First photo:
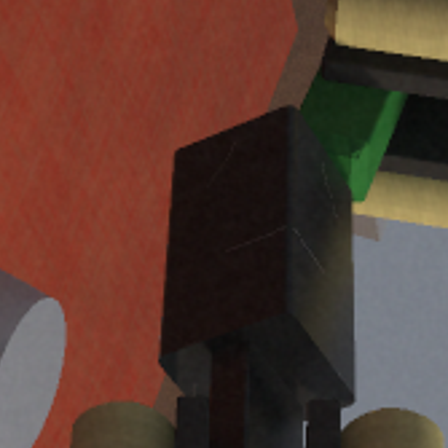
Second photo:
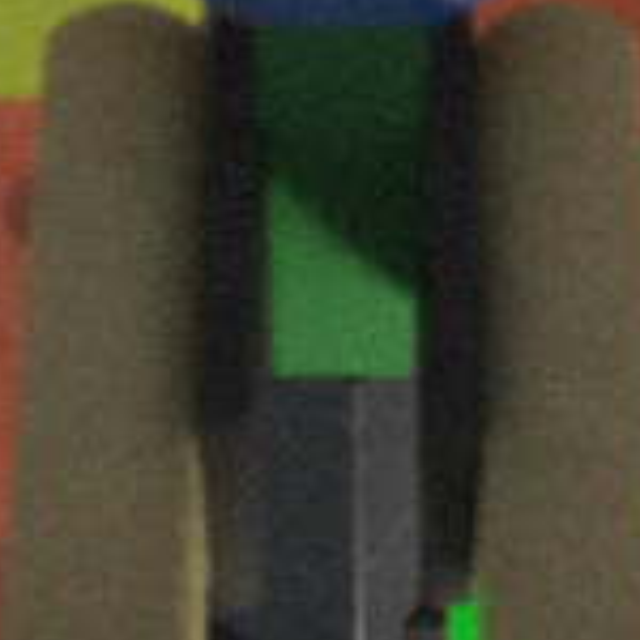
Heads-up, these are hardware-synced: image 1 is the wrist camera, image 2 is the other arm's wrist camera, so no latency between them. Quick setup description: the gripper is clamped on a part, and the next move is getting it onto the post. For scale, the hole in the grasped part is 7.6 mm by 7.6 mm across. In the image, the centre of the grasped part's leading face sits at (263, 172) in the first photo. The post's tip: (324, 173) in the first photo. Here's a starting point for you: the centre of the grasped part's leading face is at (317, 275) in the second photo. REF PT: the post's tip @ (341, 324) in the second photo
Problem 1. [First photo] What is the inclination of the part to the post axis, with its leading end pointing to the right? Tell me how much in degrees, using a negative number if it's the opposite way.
-16
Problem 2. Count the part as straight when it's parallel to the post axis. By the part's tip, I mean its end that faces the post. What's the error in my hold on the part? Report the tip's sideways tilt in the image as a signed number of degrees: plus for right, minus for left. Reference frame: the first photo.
-16°
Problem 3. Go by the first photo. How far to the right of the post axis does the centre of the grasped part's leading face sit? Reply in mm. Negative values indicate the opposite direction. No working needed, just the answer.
-4.7
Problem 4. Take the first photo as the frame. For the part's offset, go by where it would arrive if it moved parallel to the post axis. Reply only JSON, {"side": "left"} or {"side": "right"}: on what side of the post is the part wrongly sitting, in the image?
{"side": "left"}
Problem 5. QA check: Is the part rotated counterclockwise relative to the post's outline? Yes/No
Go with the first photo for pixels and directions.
Yes
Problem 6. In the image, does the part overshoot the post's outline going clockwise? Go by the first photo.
No.
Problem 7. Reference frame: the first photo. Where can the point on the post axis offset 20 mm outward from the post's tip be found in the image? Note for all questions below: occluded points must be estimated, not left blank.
(253, 333)
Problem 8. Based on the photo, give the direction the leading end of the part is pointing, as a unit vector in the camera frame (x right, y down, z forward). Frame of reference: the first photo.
[0.03, -0.78, 0.62]
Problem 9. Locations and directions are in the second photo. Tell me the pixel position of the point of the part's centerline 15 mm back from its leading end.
(319, 471)
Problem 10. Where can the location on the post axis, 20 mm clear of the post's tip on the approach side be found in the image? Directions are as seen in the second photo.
(341, 497)
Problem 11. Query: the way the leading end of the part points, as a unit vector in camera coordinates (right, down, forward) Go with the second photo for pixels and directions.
[0.00, -0.74, -0.67]
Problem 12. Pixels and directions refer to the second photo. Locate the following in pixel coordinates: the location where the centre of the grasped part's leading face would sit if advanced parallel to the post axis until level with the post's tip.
(316, 246)
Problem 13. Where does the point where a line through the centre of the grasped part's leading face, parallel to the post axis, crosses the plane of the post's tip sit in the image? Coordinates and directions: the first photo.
(274, 150)
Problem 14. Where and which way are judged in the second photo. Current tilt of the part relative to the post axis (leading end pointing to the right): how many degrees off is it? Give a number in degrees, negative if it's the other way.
0
